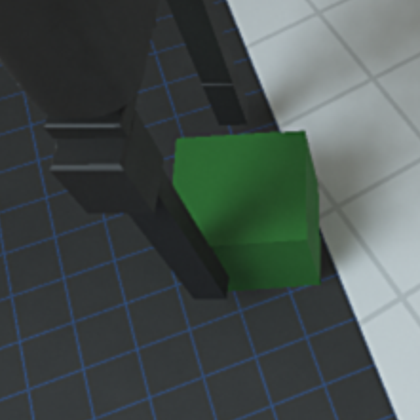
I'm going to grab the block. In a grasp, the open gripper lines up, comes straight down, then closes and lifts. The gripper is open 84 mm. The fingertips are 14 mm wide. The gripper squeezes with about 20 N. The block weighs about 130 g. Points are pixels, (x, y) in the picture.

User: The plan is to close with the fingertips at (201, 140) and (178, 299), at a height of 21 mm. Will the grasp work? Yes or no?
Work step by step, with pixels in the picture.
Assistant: Way in: clear.
The fingers overlap it by 25 mm from their tips.
Width at the pads: 55 mm
Once gripped, the pads press on it head-on.
Weight: about 130 g
Center of mass: (251, 214), 27 mm horizontally from the middle of where it's gripped
The pads can hold that.
Answer: Yes
